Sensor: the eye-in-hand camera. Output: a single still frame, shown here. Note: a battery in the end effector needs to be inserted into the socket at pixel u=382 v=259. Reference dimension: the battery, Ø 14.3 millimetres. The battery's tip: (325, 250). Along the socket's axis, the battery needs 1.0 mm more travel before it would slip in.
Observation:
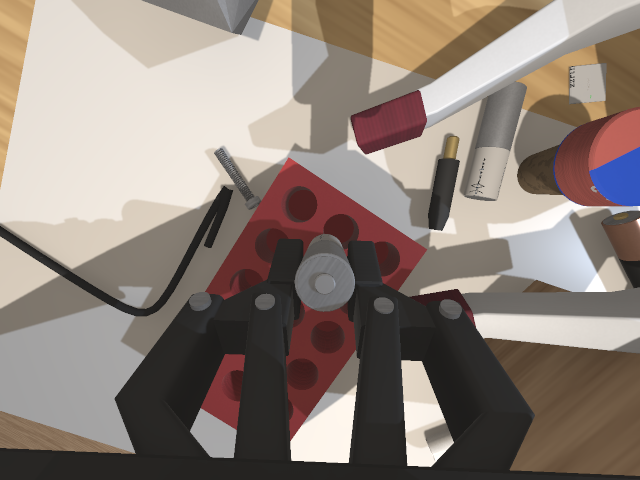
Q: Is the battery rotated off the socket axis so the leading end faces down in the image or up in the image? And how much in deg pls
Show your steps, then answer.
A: Leading end at (325, 250)
50 mm back along its center line: (324, 283)
If it were straight, that would be at (324, 283)
The difference has a component of 0.0 px down in the image
At about 4.15 px/mm, that's 0.0 / 4.15 = 0.0 mm
Its back end leans asin(0.0 / 50) = 0° that way
Answer: 0°
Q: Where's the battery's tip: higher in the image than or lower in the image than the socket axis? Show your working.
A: Leading end at (325, 250), socket at (382, 259)
Gap along the axis ≈ 1.0 mm
Pushed straight in, it lands at (325, 250)
Its miss has a component of 8.3 px up in the image
Scale that way ≈ 2.36 px/mm
Offset = 8.3 / 2.36 = 3.5 mm
Answer: higher
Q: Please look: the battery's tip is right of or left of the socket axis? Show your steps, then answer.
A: Leading end at (325, 250), socket at (382, 259)
Gap along the axis ≈ 1.0 mm
Pushed straight in, it lands at (325, 250)
Its miss has a component of 56.6 px left
Scale that way ≈ 2.4 px/mm
Offset = 56.6 / 2.4 = 23.6 mm
Answer: left
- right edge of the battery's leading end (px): (342, 251)
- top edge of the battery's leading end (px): (325, 233)
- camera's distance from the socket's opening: 11.9 cm
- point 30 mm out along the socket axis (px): (401, 276)
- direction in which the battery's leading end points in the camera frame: [0.02, -0.11, 0.99]
